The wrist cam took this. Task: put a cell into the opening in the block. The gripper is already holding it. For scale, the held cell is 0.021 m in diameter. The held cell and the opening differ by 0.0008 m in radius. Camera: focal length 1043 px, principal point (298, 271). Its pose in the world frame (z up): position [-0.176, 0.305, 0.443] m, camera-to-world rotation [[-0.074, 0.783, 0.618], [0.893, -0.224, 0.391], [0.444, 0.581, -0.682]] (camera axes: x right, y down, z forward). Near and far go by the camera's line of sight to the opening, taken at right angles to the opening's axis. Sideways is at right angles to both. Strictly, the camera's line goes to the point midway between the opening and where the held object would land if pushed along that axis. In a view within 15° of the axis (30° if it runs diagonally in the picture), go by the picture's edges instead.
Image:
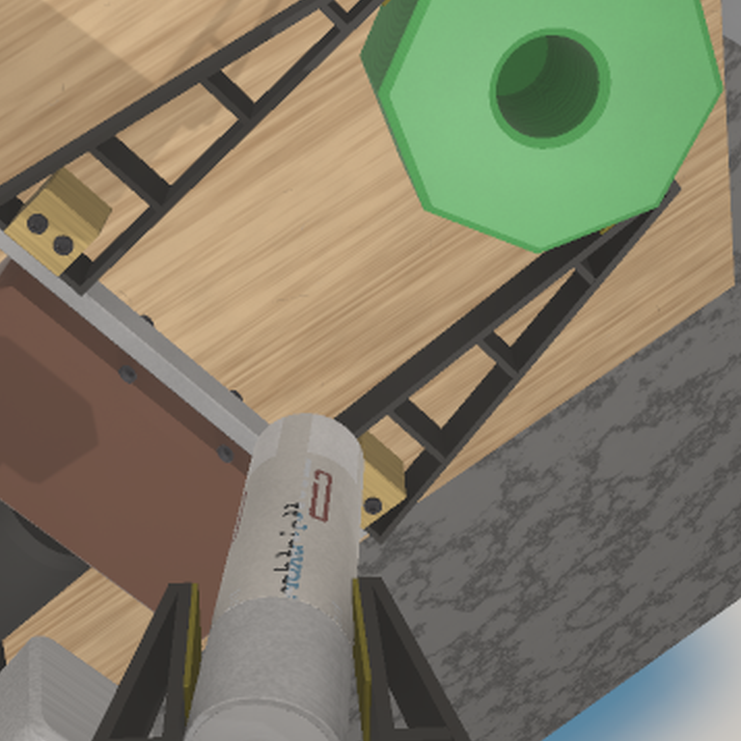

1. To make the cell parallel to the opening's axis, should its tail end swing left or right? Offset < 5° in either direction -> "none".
Right
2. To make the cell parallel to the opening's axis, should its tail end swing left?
No
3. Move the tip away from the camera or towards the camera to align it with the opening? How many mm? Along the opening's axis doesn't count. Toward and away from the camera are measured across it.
31 mm towards
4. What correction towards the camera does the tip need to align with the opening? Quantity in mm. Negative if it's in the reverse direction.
31
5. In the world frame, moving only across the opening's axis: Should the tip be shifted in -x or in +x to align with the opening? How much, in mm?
60 mm -x
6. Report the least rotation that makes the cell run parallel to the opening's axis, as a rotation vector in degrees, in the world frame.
[-7, 0, -2]
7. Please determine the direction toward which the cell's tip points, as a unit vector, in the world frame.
[0.27, 0.53, -0.81]
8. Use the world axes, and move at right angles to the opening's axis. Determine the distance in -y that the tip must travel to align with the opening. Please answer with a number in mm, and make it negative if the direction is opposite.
-53
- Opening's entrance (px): (550, 89)
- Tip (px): (308, 460)
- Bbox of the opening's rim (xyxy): [498, 37, 601, 140]
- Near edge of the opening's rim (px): (532, 41)
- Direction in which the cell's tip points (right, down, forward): [0.09, -0.38, 0.92]
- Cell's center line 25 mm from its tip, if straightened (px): (315, 542)
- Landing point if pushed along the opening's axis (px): (298, 340)
